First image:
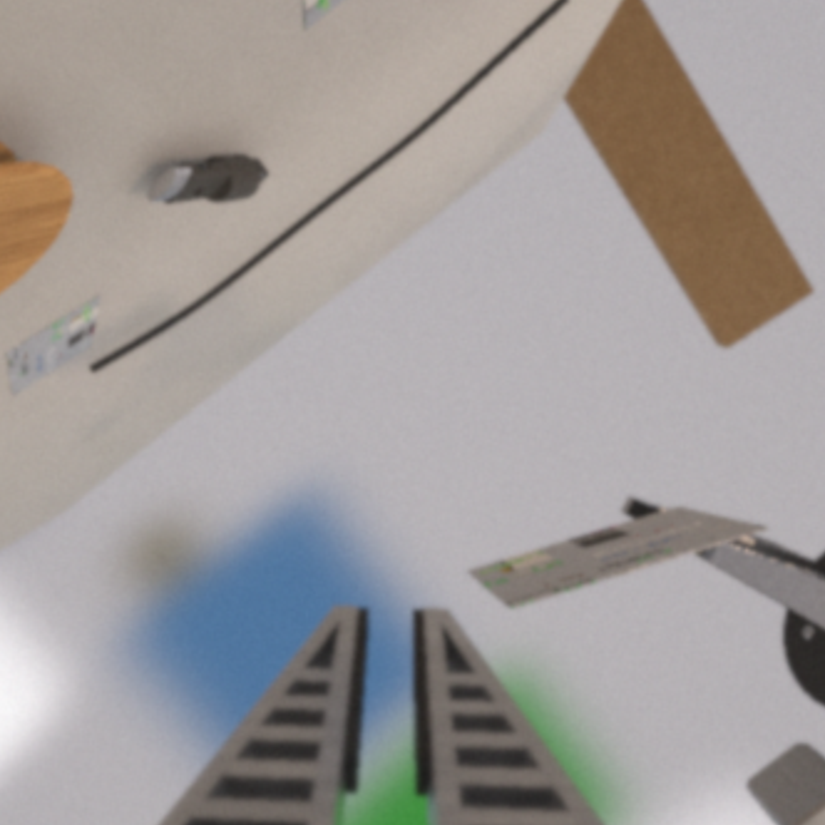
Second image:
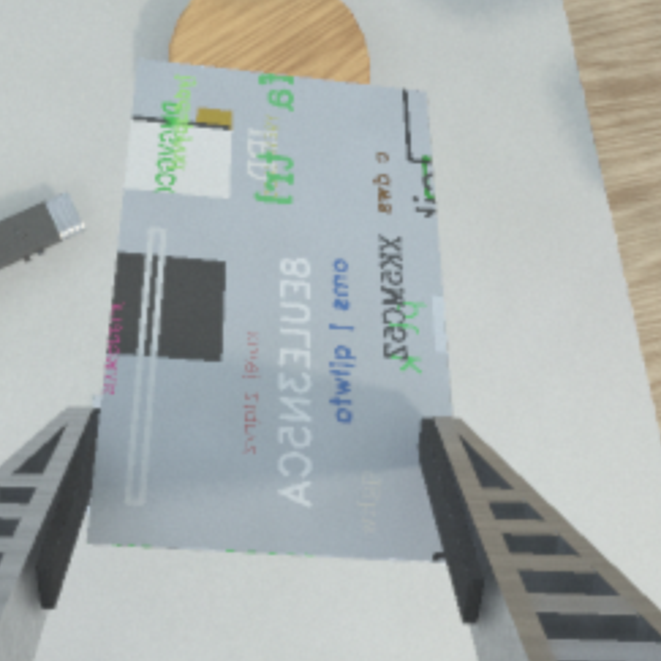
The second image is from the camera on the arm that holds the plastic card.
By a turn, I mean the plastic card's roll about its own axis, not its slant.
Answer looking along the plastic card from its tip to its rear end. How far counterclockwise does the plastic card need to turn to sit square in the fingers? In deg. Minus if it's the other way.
-8.5
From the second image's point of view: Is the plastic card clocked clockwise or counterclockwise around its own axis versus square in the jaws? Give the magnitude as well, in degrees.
Clockwise, 8.5 deg
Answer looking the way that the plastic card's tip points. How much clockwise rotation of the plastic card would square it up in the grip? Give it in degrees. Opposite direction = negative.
-8.5
